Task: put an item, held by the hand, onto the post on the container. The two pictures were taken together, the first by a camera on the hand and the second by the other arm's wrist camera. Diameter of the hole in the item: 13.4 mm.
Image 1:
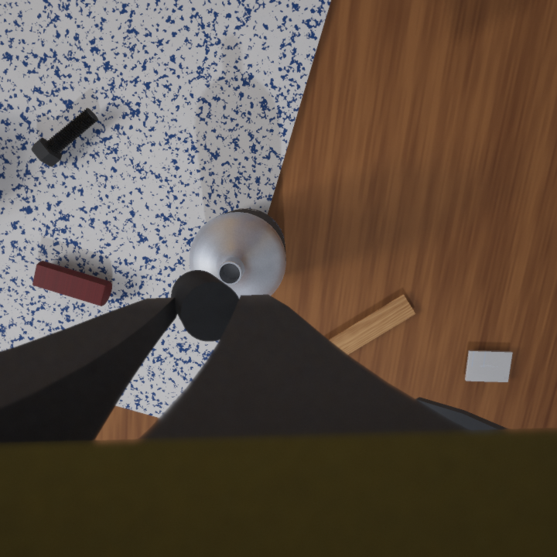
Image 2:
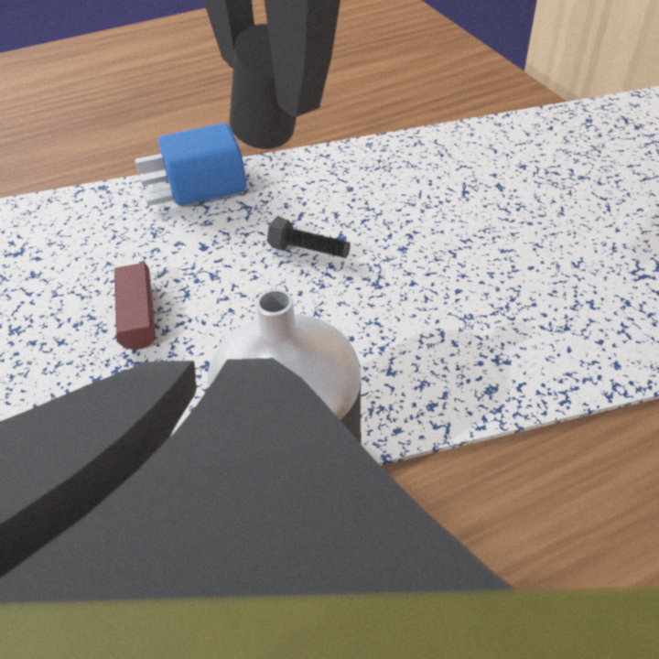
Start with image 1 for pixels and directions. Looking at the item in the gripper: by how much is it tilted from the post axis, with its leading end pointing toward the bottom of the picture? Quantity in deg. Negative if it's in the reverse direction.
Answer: +2
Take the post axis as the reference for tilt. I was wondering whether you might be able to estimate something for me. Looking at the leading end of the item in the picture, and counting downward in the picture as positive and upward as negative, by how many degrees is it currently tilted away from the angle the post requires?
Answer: +2°
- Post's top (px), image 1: (229, 273)
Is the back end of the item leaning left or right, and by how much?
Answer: Right, 21°
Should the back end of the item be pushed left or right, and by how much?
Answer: Left, 21°
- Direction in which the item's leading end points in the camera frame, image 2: [-0.18, 0.43, 0.88]
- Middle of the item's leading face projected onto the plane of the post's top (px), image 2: (281, 290)
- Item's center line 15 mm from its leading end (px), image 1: (205, 304)
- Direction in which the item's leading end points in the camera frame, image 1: [-0.35, -0.16, 0.92]
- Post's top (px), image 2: (274, 301)
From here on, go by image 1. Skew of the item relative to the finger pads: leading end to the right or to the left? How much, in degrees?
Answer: 21 degrees left
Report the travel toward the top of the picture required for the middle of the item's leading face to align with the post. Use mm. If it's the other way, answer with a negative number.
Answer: -4.4
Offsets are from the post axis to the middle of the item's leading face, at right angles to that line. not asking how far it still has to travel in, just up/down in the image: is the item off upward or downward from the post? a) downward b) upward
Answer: b
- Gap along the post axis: 59.9 mm
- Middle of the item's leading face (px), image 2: (262, 124)
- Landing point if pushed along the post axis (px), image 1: (222, 264)
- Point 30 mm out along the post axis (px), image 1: (220, 287)
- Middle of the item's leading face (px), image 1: (197, 295)
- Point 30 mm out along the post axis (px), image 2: (264, 227)
